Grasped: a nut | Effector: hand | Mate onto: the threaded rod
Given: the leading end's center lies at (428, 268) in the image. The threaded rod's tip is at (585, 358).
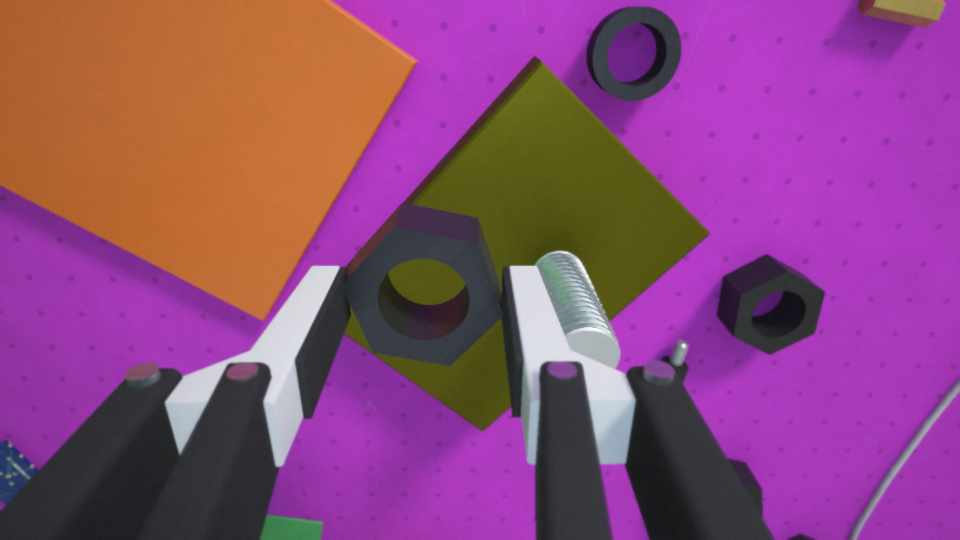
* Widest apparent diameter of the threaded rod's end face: 66 px
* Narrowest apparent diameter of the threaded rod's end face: 54 px
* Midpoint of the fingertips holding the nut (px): (425, 290)
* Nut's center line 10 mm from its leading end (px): (425, 286)
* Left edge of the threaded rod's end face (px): (552, 363)
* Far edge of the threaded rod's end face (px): (587, 385)
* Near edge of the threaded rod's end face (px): (583, 330)
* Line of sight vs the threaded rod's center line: 36°
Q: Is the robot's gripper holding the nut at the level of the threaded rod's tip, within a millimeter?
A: Yes
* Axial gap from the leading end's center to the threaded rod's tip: 0.2 mm
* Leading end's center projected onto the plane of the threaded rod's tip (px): (428, 268)
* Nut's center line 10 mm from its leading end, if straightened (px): (425, 286)
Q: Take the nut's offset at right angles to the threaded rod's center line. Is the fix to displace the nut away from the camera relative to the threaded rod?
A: Yes
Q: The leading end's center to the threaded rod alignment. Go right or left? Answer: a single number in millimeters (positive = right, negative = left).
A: 37.6
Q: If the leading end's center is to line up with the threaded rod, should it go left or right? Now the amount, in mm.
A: 37.6 mm right
